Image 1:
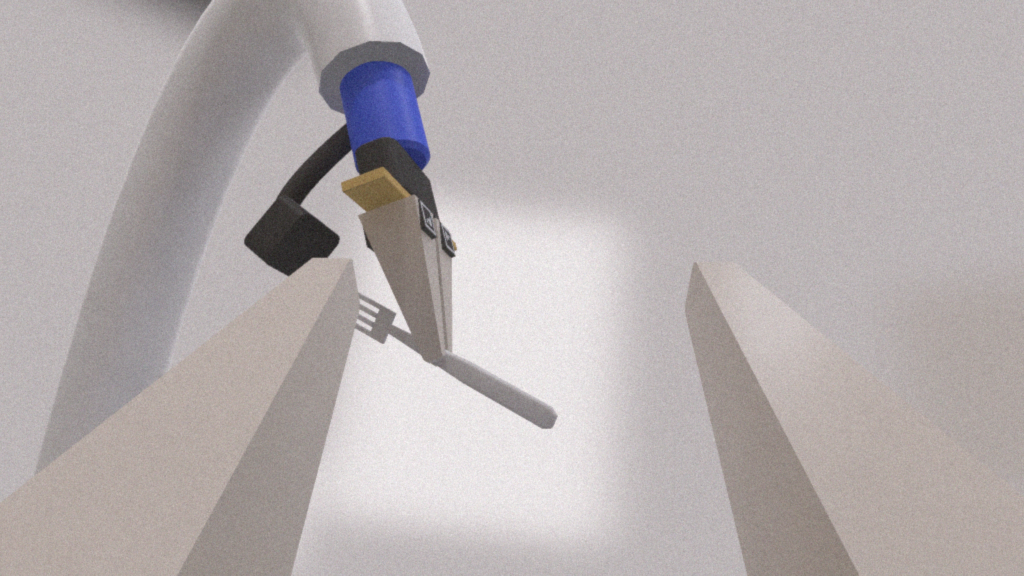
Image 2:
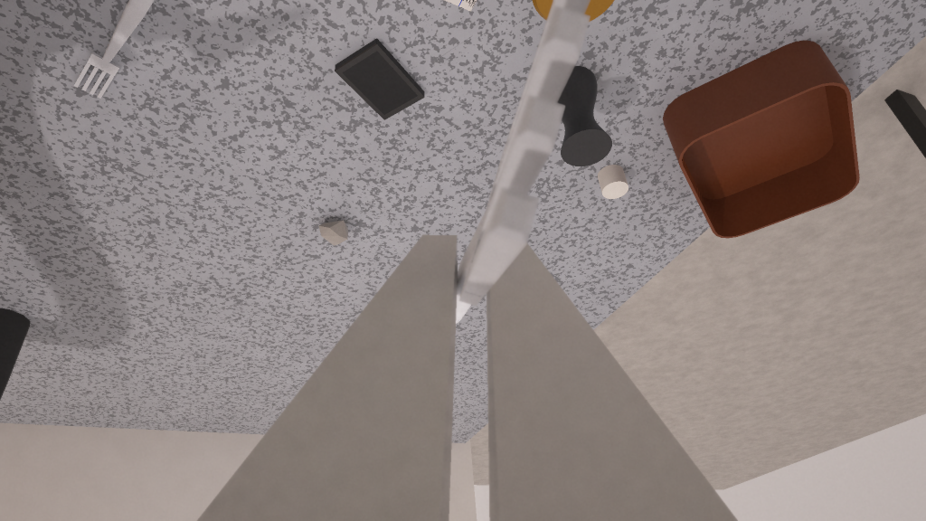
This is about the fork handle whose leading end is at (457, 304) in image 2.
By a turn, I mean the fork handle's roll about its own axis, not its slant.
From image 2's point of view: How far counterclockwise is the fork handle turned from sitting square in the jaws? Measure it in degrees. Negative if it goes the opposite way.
-16
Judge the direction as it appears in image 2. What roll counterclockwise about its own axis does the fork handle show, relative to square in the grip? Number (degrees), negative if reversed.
-16
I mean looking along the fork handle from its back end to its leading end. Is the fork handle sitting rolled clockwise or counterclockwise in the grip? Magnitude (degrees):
clockwise, 16 degrees
